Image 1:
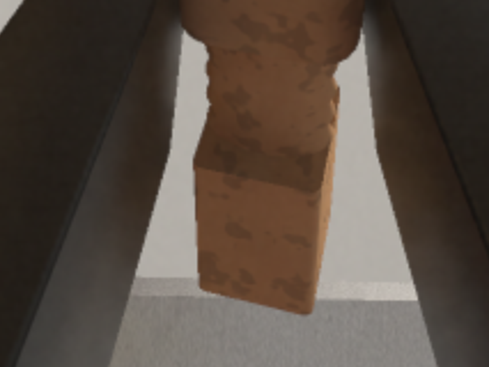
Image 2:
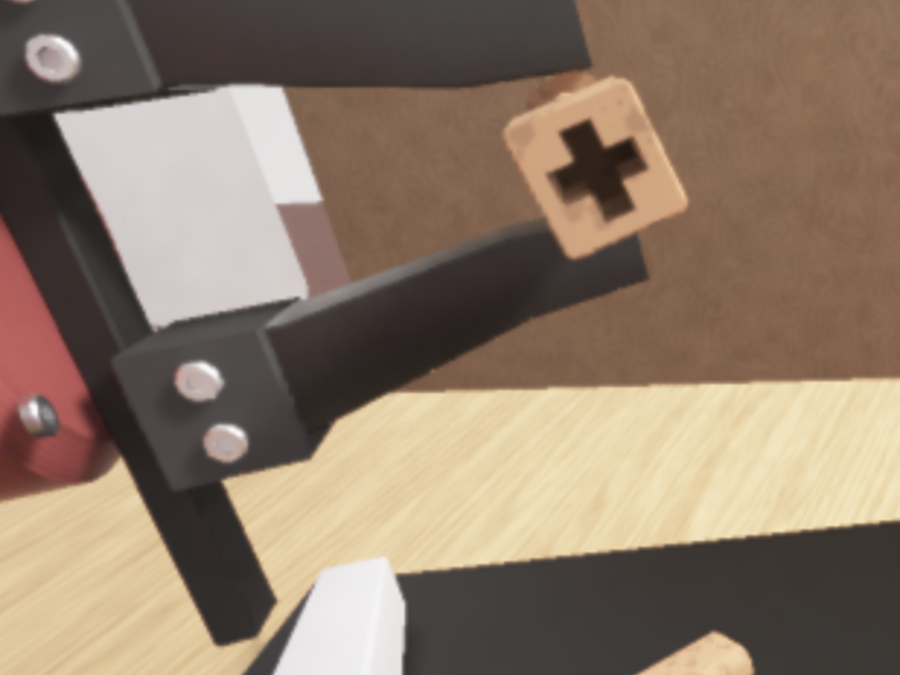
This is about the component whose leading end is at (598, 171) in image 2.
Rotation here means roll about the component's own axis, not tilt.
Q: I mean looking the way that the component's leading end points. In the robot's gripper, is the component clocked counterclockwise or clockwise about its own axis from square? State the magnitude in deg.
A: Clockwise, 13°

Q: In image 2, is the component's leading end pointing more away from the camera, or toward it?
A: Toward
